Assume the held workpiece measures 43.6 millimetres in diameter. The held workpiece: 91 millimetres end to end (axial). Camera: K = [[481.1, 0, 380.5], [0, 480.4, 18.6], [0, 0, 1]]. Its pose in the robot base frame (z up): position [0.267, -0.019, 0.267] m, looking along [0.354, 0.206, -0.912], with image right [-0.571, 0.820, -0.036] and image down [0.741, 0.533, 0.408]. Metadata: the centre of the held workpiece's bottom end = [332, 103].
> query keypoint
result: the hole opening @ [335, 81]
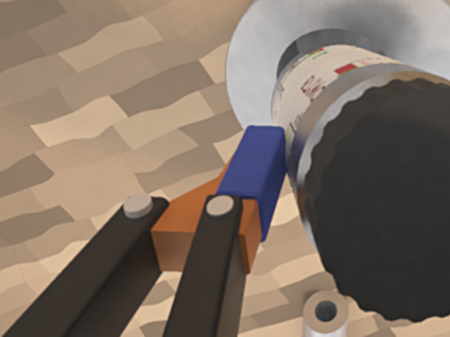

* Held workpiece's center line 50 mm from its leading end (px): [369, 141]
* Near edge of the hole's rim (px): [346, 30]
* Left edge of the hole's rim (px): [277, 68]
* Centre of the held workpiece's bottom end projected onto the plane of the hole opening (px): [338, 79]
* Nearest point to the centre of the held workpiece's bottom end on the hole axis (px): [329, 105]
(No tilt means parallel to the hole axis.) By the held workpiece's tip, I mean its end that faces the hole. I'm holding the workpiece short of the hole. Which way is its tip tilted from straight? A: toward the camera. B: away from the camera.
B
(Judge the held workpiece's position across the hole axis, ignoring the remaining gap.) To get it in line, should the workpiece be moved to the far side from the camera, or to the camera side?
To the far side from the camera, 1 mm.
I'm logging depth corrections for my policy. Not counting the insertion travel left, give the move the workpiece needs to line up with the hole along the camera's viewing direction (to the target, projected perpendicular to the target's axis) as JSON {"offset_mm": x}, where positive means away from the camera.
{"offset_mm": 1}
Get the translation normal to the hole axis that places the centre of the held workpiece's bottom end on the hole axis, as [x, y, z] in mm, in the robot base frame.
[1.3, -0.5, 0.0]
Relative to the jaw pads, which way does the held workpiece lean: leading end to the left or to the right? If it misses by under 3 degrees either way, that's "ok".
Left
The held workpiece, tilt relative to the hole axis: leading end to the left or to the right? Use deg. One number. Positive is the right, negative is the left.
-13
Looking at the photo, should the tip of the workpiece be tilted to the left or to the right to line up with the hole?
To the right.
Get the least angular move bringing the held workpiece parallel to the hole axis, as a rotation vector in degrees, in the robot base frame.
[3, 29, 0]
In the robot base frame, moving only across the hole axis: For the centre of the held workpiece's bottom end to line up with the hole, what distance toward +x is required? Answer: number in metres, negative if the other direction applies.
0.001
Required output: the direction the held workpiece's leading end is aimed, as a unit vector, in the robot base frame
[0.48, -0.05, -0.87]
